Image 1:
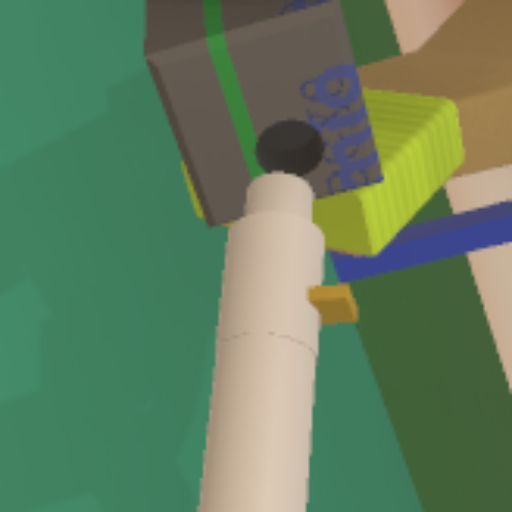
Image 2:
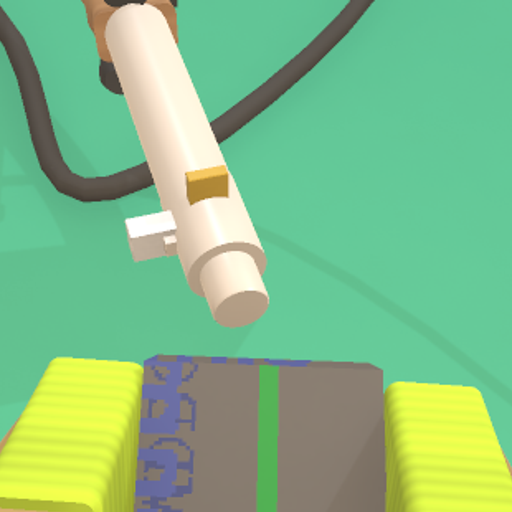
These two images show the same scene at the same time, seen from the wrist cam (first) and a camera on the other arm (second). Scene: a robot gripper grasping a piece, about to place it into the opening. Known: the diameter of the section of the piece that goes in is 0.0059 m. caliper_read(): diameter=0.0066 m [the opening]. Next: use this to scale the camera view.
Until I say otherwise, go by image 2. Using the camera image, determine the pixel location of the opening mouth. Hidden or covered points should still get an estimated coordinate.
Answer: (226, 383)

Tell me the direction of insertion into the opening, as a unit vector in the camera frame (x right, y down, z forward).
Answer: [-0.01, 0.95, -0.31]

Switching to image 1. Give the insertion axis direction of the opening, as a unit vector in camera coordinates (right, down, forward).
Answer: [-0.02, -0.61, 0.79]

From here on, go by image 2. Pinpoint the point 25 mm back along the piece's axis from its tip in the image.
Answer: (178, 142)

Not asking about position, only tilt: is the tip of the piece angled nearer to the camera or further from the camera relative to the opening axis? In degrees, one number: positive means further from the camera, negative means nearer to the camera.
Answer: -14

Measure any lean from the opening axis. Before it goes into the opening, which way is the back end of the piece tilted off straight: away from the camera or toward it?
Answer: The back end is tilted 14° away from the camera.

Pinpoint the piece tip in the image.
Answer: (241, 309)

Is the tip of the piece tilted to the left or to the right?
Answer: The tip is tilted to the right.

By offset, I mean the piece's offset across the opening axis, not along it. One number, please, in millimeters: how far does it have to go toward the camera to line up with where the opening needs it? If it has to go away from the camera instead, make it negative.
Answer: +1.3 mm

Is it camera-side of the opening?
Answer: No.

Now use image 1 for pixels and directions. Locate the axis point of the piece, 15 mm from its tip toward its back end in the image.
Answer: (267, 339)

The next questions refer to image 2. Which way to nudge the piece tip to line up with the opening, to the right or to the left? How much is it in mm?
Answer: 1.2 mm left

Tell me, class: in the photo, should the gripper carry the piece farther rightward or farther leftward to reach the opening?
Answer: It should carry it farther leftward.

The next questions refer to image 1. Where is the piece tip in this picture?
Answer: (280, 191)

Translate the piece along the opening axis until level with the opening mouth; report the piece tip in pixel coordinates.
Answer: (273, 142)

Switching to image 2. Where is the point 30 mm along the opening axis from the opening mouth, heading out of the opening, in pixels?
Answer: (235, 115)

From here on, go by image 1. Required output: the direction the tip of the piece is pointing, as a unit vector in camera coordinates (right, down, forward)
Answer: [0.11, -0.85, 0.51]

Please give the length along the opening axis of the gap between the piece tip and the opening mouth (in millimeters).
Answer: 8.3

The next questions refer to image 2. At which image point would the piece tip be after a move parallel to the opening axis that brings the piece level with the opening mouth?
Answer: (239, 388)

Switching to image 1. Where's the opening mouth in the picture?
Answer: (289, 149)

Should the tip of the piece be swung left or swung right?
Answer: It should be swung left.
